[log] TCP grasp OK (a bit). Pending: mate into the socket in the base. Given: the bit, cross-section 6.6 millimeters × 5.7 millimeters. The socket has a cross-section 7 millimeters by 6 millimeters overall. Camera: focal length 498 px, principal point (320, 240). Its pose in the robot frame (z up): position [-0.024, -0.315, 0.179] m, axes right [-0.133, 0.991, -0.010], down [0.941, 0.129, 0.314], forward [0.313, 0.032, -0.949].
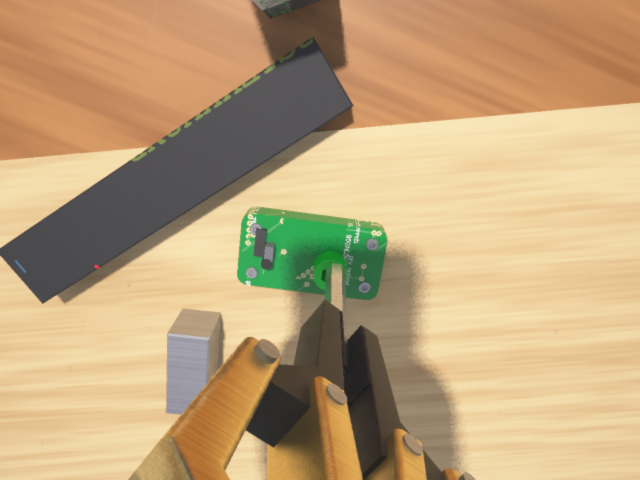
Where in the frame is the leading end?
(335, 270)

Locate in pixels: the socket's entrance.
(330, 276)

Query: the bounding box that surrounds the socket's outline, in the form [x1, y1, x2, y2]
[321, 267, 339, 284]

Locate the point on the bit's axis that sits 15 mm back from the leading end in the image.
(335, 293)

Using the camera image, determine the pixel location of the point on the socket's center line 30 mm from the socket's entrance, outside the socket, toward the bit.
(331, 315)

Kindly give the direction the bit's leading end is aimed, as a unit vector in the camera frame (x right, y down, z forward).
[0.03, -0.42, 0.90]

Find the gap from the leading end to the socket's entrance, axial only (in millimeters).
1.7

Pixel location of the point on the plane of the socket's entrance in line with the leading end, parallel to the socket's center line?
(335, 268)

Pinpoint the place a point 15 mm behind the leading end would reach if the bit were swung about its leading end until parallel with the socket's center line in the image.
(336, 288)

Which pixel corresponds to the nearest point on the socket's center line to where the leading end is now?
(330, 278)

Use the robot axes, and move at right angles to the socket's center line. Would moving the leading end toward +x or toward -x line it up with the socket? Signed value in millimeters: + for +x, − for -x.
+3.0

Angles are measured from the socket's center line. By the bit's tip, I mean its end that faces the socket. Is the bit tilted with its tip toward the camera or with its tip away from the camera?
It's tilted 7° with its tip toward the camera.

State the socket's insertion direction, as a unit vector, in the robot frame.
[0.00, 0.00, -1.00]

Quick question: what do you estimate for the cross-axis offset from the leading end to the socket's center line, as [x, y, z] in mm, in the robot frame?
[3.0, -1.4, 0.0]

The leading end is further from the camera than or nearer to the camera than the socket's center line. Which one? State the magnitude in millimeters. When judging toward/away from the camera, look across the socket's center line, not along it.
2.7 mm nearer

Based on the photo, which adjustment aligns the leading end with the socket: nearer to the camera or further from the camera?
Further

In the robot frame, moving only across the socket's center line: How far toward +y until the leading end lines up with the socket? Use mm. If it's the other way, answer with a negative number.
-1.4

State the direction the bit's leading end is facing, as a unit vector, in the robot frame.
[-0.12, 0.00, -0.99]
